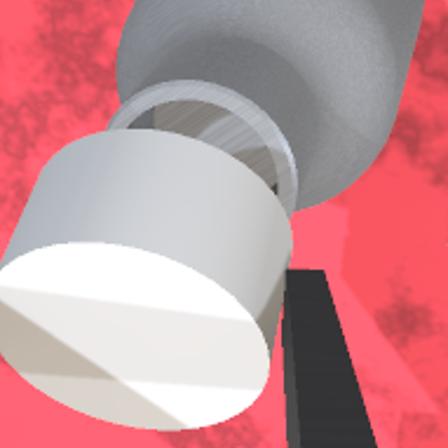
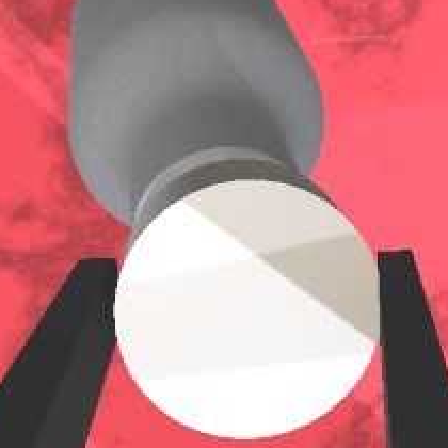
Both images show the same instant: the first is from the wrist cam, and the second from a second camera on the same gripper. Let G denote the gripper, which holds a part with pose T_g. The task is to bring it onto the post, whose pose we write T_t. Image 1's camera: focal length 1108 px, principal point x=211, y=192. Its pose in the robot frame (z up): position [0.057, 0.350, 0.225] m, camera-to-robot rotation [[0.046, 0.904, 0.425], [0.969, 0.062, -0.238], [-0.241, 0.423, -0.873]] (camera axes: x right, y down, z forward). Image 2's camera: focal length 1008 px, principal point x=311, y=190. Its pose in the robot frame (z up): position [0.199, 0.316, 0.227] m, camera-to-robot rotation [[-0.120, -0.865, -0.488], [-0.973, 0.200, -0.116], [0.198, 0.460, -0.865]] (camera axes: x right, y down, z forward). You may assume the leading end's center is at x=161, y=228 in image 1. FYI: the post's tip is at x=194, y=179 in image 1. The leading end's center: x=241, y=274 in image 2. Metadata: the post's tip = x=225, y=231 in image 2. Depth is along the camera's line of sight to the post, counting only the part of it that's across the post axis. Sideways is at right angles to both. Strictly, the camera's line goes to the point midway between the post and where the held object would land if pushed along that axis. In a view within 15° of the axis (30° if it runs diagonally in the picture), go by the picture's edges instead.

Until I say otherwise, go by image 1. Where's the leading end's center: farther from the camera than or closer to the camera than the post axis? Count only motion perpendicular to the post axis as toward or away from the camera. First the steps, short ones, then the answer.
Image 1: leading end at x=161, y=228, post at x=194, y=179
Image 2: leading end at x=241, y=274, post at x=225, y=231
Let g be the gap along the axis, d the offset away from image 1's camera, and s the offset to the right in image 1
s ≈ -0.3 mm
In image 1 it looks 7.4 mm out along the axis: 0.49 g + 0.87 d = 7.4
In image 2 it looks 6.5 mm out along the axis: 0.51 g - 0.71 d - 0.48 s = 6.5
Solving: g = 13.6 mm, d = 0.8 mm
Answer: farther

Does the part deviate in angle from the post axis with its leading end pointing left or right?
left

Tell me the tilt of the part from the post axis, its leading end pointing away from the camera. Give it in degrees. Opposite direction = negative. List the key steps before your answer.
If it were straight, the part would be seen about 32° from end-on
It's seen about 48° from end-on
Its rear end leans 48 - 32 = 16° farther from the camera, so its leading end points closer to the camera
Answer: -16
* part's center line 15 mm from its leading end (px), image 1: x=132, y=319
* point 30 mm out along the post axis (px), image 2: x=254, y=347
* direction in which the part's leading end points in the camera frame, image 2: [-0.13, -0.17, 0.98]
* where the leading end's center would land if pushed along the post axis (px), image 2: x=229, y=227
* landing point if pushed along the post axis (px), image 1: x=189, y=183
